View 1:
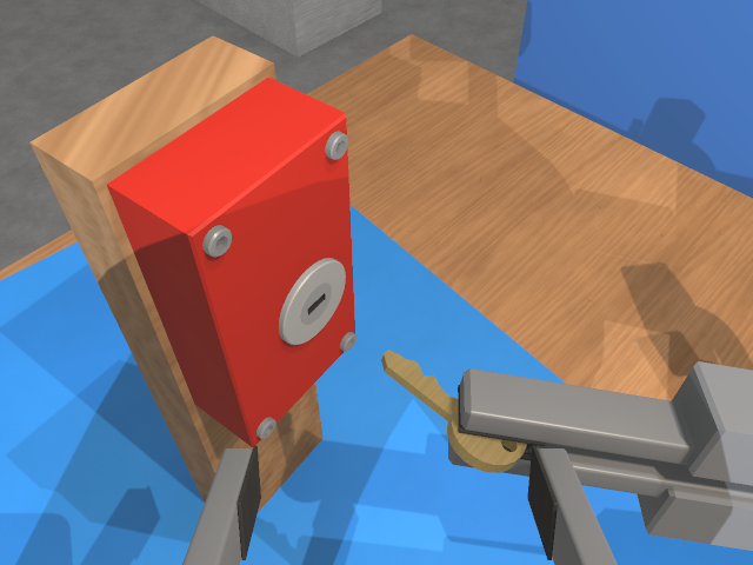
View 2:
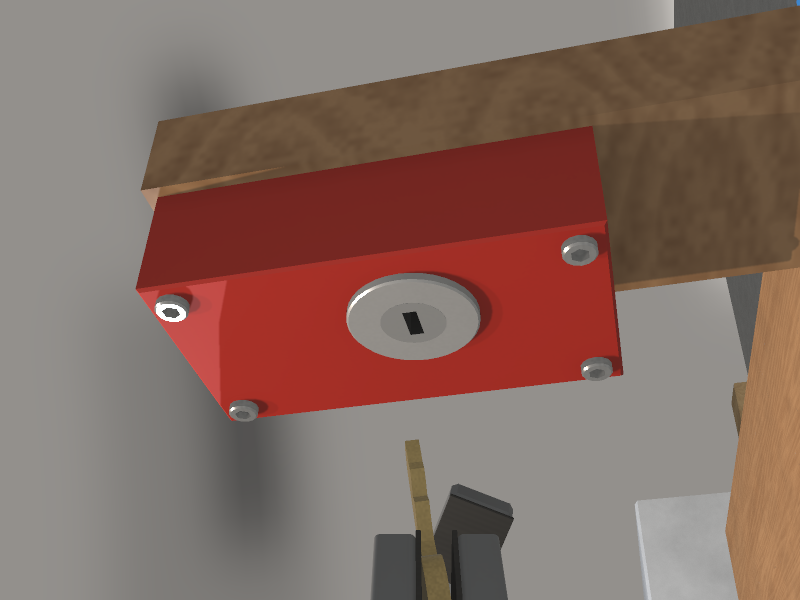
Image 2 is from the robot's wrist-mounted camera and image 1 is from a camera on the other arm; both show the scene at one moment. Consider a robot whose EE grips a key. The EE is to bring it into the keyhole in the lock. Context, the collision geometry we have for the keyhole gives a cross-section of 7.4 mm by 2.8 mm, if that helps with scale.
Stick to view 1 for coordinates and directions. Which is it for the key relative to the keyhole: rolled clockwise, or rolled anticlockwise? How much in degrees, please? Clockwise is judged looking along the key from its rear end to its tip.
Clockwise, 13°
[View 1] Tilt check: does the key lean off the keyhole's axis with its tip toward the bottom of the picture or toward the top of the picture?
Up
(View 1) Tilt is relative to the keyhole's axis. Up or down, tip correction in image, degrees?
Down 6°
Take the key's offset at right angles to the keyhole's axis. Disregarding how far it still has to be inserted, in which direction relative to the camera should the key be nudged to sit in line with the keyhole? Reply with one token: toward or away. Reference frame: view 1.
away
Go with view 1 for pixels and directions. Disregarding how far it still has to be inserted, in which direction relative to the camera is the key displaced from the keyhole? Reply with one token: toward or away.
toward
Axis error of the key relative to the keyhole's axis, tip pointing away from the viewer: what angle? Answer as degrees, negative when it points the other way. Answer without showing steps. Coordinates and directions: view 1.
-6
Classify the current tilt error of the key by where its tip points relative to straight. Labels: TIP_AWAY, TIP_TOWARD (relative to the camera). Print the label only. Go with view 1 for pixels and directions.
TIP_TOWARD
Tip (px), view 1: [384, 354]
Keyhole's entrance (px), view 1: [316, 303]
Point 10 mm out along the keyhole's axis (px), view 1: [344, 321]
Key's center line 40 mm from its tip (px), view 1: [512, 453]
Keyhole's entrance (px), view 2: [413, 323]
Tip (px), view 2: [411, 443]
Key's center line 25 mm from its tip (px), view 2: [431, 573]
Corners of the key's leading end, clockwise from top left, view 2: [404, 440], [418, 439], [418, 445], [404, 446]
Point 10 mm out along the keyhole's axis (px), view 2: [412, 365]
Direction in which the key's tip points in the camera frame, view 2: [-0.13, -0.78, 0.61]
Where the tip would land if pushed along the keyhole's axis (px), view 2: [413, 331]
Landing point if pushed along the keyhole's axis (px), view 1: [310, 308]
